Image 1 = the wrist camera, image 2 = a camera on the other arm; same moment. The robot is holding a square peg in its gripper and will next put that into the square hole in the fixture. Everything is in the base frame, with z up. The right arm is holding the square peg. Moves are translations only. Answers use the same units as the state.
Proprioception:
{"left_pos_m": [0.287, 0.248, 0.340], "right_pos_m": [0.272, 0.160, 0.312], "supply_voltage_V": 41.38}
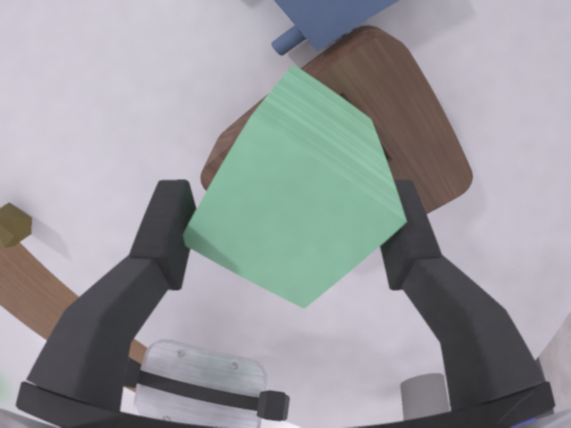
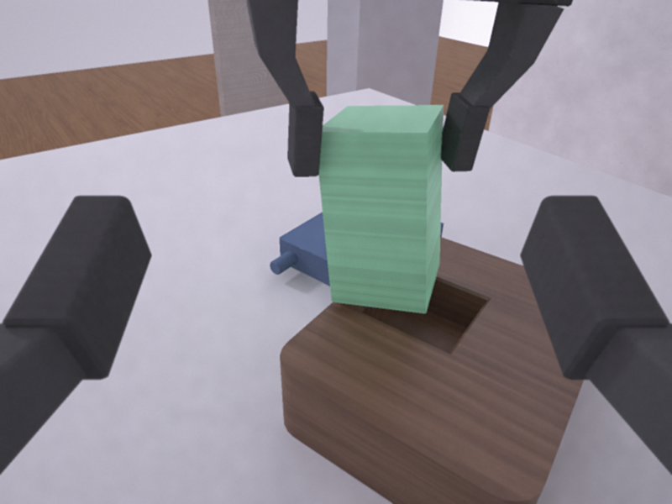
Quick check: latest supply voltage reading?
41.38 V
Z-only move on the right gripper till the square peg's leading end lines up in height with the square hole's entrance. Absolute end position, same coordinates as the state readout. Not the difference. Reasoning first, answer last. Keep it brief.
Now at [0.272, 0.160, 0.312]
Move by [0.000, 0.000, -0.003]
x: 0.272 + 0.000 = 0.272
y: 0.160 + 0.000 = 0.160
z: 0.312 - 0.003 = 0.309
Answer: [0.272, 0.160, 0.309]
